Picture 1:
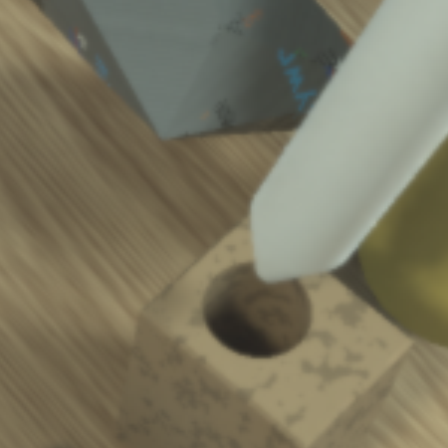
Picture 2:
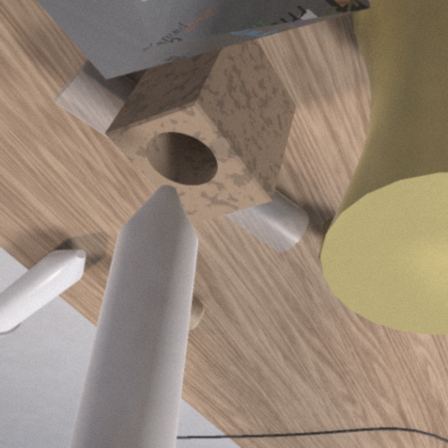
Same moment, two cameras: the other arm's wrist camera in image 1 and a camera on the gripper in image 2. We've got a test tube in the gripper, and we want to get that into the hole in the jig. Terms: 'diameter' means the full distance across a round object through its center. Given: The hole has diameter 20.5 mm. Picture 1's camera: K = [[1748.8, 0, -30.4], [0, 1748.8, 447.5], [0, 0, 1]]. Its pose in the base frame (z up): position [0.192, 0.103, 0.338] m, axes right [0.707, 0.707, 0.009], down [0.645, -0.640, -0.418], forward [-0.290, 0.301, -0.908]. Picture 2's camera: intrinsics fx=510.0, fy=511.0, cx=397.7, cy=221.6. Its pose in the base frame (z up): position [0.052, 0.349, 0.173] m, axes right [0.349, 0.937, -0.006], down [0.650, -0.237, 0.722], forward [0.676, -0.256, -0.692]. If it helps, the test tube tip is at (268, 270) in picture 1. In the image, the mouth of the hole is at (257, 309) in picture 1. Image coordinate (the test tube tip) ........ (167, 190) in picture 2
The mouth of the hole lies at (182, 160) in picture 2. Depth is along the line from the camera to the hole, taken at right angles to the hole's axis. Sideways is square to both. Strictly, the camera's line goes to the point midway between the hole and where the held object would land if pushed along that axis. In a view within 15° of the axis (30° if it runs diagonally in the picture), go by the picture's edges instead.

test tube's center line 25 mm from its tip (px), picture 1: (321, 199)
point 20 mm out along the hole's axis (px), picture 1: (275, 253)
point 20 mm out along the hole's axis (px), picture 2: (160, 207)
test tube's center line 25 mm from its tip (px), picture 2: (154, 265)
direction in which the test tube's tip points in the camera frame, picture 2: [-0.15, -0.78, 0.60]
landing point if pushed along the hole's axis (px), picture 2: (182, 159)
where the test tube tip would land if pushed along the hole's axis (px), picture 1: (256, 308)
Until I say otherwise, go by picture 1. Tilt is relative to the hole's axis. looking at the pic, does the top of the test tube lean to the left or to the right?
right
